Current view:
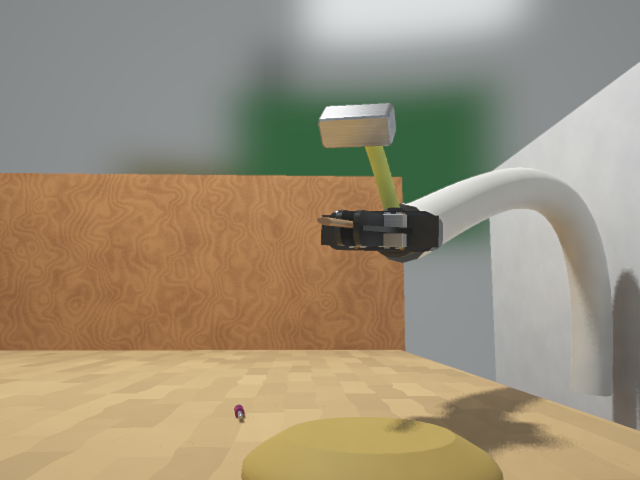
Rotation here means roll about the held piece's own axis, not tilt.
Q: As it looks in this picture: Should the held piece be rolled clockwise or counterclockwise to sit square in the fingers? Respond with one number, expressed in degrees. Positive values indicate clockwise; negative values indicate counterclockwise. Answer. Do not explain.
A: -14
